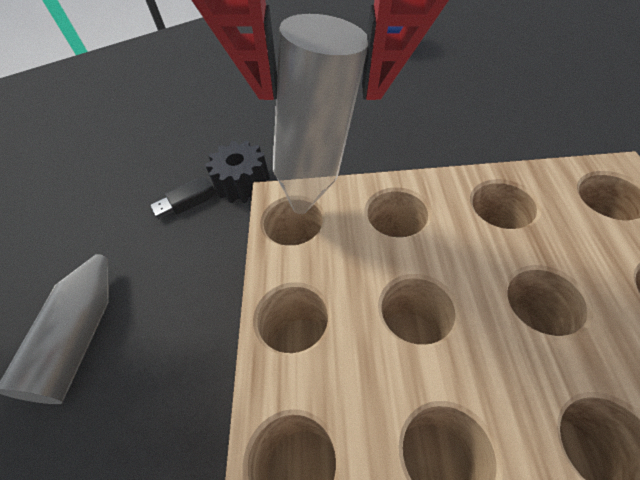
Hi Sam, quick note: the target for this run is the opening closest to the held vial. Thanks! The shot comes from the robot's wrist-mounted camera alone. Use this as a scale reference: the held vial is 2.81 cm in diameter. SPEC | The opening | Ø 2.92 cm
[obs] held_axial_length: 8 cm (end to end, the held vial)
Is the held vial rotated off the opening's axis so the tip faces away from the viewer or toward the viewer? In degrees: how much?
toward, 0.2°

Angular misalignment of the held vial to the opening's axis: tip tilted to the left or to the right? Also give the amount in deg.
left, 12.5°

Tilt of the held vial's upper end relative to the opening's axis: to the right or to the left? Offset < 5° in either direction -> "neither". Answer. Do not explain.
right

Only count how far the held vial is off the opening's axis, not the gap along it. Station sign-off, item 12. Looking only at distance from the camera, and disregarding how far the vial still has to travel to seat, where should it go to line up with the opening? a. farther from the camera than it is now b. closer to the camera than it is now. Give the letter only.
b

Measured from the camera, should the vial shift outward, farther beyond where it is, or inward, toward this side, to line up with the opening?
Inward
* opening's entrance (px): x=292, y=219
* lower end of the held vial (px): x=300, y=208
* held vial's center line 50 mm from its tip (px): x=313, y=117
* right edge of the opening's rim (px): x=321, y=213
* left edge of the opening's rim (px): x=263, y=225
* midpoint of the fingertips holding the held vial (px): x=320, y=91
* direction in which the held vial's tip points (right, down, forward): [-0.14, 0.62, 0.77]
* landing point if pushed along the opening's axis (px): x=301, y=215
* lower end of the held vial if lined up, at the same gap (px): x=291, y=212
